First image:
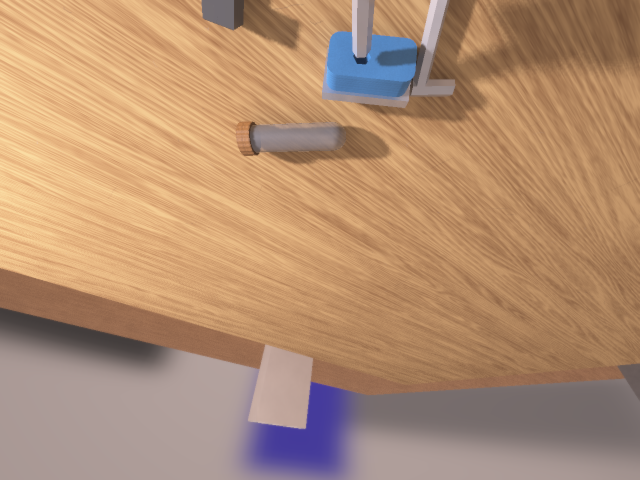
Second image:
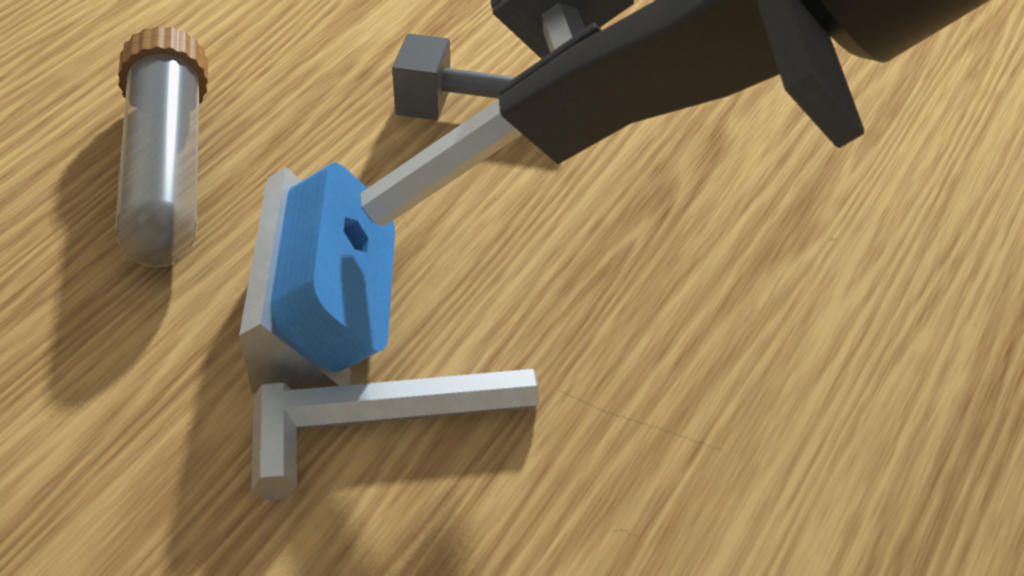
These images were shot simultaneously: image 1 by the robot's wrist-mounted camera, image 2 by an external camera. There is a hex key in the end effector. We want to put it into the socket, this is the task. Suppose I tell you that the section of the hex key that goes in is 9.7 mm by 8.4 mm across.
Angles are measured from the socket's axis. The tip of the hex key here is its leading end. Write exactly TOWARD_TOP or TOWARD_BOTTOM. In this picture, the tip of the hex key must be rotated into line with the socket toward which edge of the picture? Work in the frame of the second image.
TOWARD_TOP

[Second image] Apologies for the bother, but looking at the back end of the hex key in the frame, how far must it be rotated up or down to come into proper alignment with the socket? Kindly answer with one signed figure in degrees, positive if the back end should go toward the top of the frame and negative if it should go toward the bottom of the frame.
-4.2°

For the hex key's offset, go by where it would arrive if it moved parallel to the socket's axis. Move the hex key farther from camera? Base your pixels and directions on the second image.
Yes

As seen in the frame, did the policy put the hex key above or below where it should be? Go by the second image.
Above

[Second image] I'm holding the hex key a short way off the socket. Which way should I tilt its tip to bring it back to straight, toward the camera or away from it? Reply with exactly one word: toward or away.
away

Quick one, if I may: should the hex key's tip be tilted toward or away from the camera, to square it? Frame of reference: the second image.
Away

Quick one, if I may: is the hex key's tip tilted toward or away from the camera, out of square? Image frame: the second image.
Toward
